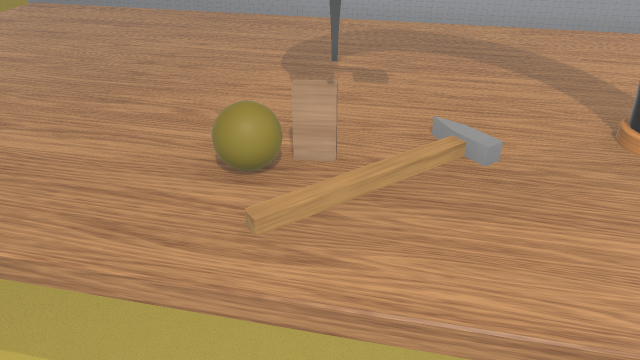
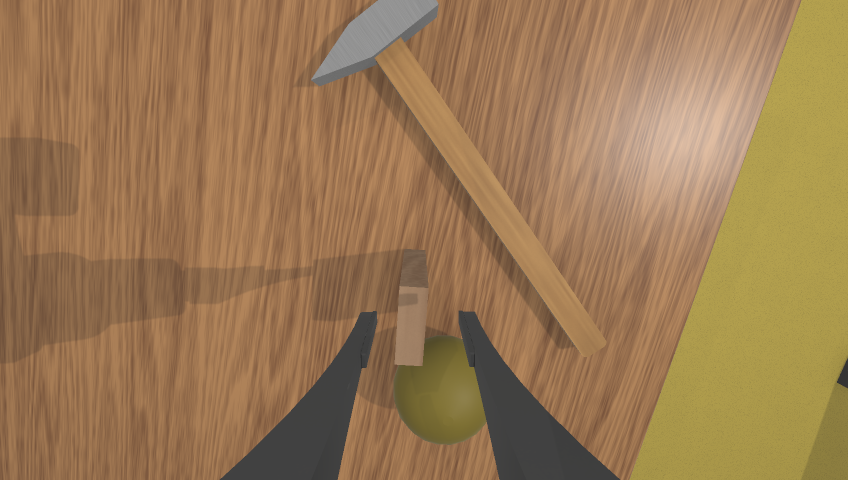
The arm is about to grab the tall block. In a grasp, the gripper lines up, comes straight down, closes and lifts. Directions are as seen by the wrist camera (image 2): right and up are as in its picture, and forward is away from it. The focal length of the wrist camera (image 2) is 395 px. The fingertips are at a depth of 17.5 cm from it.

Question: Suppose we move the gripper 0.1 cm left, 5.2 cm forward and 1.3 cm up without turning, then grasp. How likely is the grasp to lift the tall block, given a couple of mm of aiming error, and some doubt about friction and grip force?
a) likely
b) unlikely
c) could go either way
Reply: a

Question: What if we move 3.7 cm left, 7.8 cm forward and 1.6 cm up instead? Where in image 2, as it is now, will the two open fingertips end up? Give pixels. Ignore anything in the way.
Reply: [333, 268] and [389, 267]

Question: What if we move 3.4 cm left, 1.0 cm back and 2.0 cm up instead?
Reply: [293, 272] and [379, 272]

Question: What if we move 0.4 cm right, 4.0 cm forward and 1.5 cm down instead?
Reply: [394, 330] and [459, 330]

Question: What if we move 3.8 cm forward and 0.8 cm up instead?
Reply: [385, 288] and [452, 287]

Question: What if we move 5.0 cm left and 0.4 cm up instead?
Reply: [263, 308] and [345, 307]

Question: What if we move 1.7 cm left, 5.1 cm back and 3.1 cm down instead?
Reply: [305, 446] and [419, 445]

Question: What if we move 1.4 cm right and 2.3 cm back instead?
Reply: [407, 328] and [501, 327]

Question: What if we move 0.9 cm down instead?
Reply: [377, 336] and [458, 335]
